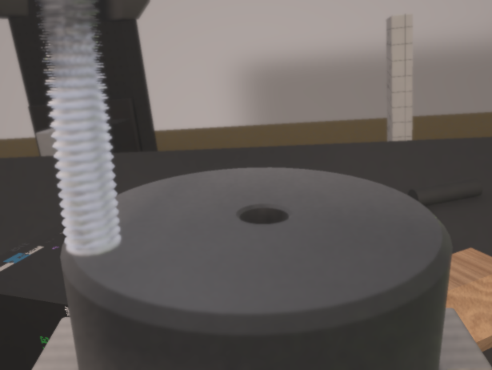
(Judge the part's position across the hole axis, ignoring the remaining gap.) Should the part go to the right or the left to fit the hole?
It should go to the right.
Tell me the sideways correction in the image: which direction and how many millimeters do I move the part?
Right, 22.0 mm
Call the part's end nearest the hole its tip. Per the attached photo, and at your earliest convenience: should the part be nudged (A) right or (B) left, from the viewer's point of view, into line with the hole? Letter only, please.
A
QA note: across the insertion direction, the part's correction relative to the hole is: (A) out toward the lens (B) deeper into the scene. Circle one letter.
B
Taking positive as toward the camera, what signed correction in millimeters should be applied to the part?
-12.6 mm
